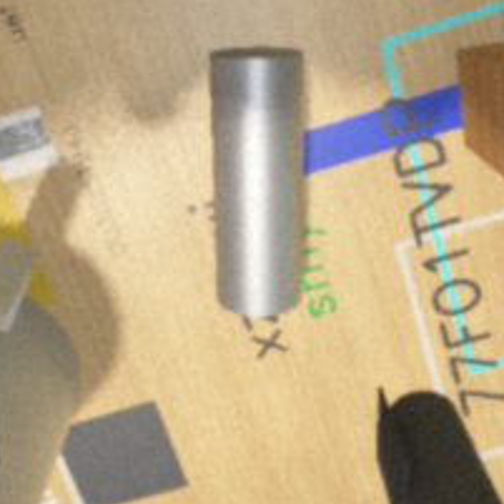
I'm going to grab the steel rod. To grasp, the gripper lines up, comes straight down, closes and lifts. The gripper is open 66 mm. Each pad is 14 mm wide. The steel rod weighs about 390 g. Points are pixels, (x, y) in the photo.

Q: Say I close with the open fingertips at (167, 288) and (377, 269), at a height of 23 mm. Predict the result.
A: It slips out of the fingers as they lift.
